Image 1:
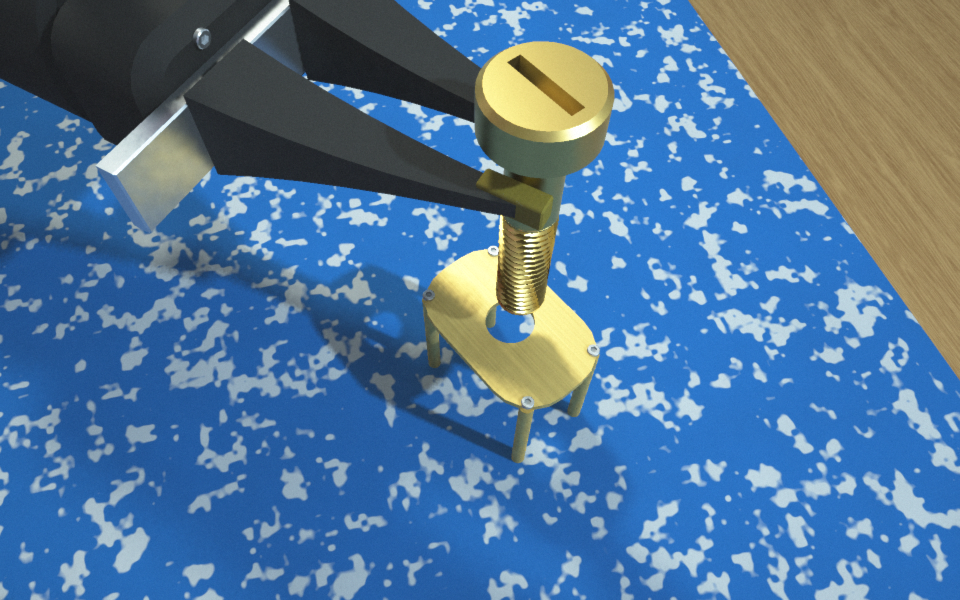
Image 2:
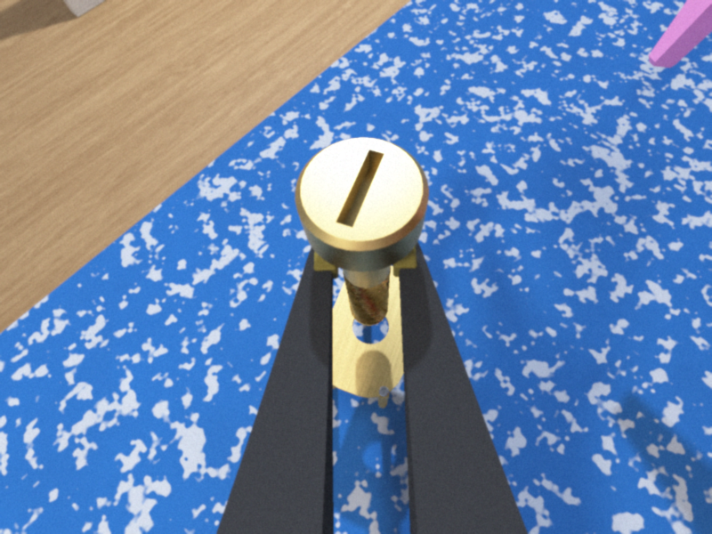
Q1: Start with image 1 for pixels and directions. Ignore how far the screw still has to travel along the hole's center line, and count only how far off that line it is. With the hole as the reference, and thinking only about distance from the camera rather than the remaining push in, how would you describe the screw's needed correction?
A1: Further from the camera
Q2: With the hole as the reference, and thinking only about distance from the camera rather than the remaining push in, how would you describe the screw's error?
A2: Closer to the camera than the target
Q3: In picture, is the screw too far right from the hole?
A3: Yes
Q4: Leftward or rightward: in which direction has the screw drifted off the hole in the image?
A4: Rightward
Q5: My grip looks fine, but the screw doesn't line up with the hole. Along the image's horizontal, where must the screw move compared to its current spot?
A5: To the left of it.
